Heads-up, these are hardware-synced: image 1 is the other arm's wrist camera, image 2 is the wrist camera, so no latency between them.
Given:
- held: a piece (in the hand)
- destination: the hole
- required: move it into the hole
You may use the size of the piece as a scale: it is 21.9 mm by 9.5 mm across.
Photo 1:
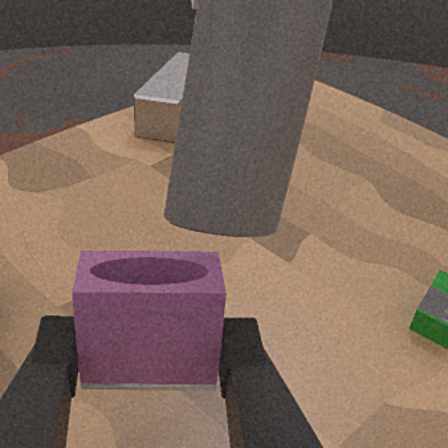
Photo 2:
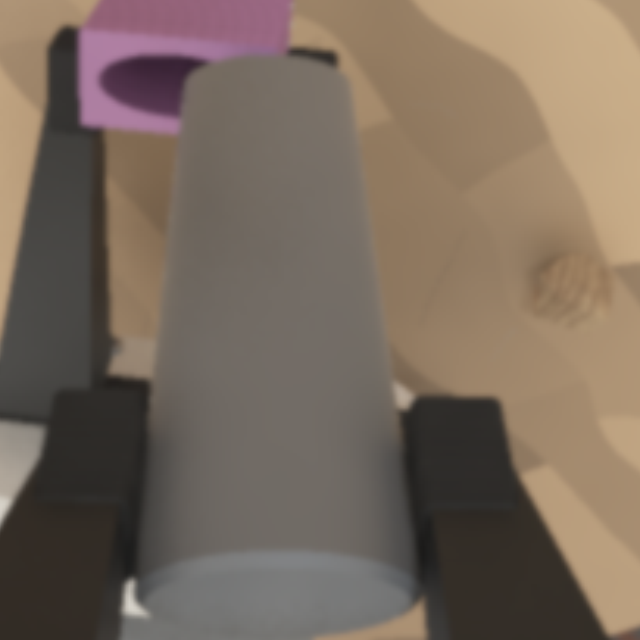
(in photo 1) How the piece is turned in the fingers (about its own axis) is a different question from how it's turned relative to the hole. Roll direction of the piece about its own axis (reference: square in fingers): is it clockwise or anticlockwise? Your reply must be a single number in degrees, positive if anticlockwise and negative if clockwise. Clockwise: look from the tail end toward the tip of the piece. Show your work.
Across its tip, its midline runs from (169, 220) to (270, 232)
Square in the fingers, that would run from (169, 220) to (270, 232)
So it's rolled about 0°
So: 0
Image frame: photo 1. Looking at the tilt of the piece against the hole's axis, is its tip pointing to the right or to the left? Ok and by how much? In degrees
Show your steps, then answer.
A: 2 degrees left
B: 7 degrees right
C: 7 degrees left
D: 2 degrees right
Tip at (220, 226)
30 mm back along its center line: (252, 70)
If it were straight, that would be at (231, 68)
The difference has a component of 21.6 px to the right
At about 5.98 px/mm, that's 21.6 / 5.98 = 3.6 mm
Its tail end leans asin(3.6 / 30) = 7° that way, so its tip points to the left
So: C
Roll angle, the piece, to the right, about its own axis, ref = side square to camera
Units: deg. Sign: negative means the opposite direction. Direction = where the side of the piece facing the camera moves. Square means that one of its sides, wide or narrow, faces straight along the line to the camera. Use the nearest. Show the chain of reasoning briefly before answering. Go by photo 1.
Across its tip, its midline runs from (169, 220) to (270, 232)
Square to the camera, that would run from (169, 215) to (271, 237)
So it's rolled about 14° to the right
So: +14
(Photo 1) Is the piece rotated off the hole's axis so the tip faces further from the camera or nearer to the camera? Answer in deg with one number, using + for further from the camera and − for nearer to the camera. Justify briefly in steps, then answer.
If it were straight, the piece would be seen about 63° from end-on
It's seen about 65° from end-on
Its tail end leans 65 - 63 = 2° further from the camera, so its tip points nearer to the camera
So: -2
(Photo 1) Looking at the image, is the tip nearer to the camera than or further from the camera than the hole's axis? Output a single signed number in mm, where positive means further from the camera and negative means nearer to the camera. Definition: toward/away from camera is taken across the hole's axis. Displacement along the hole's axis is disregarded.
+5.9
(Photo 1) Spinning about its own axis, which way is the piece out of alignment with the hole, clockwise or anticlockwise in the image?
It's out anticlockwise.
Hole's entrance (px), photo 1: (149, 270)
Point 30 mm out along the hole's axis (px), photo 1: (150, 113)
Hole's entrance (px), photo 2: (176, 86)
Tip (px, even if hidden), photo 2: (267, 84)
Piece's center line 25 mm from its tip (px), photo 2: (269, 173)
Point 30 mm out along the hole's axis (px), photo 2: (132, 191)
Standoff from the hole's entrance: 6.9 mm
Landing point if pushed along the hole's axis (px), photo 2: (273, 63)
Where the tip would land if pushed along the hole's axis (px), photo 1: (218, 258)
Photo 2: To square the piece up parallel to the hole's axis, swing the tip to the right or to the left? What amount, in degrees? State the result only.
7 degrees right
